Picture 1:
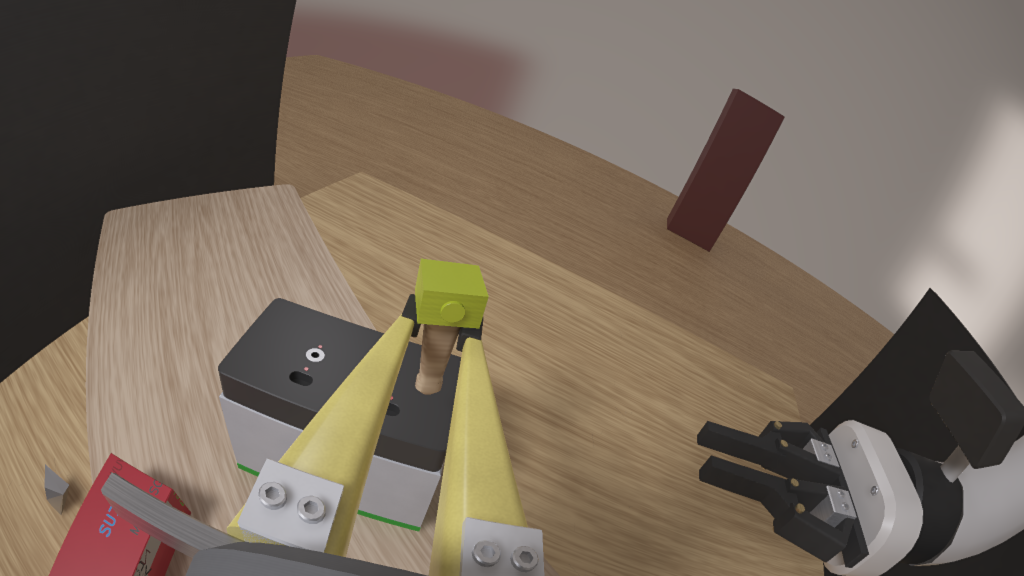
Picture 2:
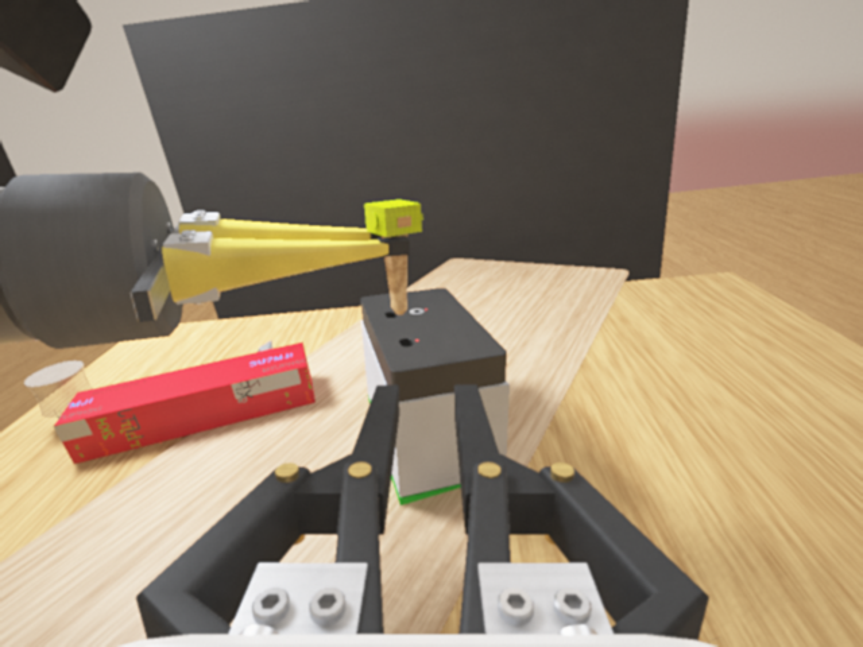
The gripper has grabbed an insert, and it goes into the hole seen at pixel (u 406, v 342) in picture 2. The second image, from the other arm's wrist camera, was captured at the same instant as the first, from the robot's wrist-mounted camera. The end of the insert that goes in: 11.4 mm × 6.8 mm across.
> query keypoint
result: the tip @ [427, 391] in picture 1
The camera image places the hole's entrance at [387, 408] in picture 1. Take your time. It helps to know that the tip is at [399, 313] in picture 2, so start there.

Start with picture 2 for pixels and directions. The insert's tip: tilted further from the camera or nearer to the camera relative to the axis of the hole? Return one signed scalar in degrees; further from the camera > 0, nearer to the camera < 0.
-2
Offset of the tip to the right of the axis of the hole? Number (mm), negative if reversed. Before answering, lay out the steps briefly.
Tip at [399, 313], hole at [406, 342]
Gap along the axis ≈ 26.6 mm
Pushed straight in, it lands at [402, 355]
Its miss has a component of 4.7 px to the left
Scale that way ≈ 1.67 px/mm
Offset = 4.7 / 1.67 = 2.8 mm
So: -2.8
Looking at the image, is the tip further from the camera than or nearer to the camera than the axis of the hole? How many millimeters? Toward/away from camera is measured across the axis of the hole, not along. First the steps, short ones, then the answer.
Picture 2: tip at [399, 313], hole at [406, 342]
Picture 1: tip at [427, 391], hole at [387, 408]
Let g be the gap along the axis, d the offset away from picture 2's camera, and s the offset to the right in picture 2
s ≈ -2.8 mm
In picture 2 it looks 16.3 mm out along the axis: 0.9 g + 0.44 d = 16.3
In picture 1 it looks 15.7 mm across the axis (right is positive): -0.95 d + 0.32 s = 15.7
Solving: g = 26.7 mm, d = -17.5 mm
So: 17.5 mm nearer
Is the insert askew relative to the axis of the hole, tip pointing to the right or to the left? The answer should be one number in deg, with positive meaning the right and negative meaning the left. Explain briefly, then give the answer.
Tip at [399, 313]
50 mm back along its center line: [393, 223]
If it were straight, that would be at [394, 224]
The difference has a component of 1.0 px to the left
At about 1.93 px/mm, that's 1.0 / 1.93 = 0.5 mm
Its rear end leans asin(0.5 / 50) = 1° that way, so its tip points to the right
So: +1
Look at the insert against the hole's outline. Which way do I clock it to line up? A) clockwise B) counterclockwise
A
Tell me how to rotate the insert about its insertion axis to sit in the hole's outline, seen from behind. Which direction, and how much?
Clockwise, 17 degrees
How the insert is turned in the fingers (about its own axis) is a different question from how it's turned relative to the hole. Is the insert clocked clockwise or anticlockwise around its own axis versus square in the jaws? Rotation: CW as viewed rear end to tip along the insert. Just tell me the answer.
Anticlockwise
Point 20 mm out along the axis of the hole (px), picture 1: [392, 381]
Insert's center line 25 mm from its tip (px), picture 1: [436, 350]
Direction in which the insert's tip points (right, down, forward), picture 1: [-0.27, 0.82, 0.50]
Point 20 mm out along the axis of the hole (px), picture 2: [404, 312]
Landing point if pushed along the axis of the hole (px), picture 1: [417, 427]
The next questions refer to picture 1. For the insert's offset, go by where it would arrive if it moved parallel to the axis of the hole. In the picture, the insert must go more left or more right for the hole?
More left
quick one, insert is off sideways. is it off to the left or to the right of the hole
to the right
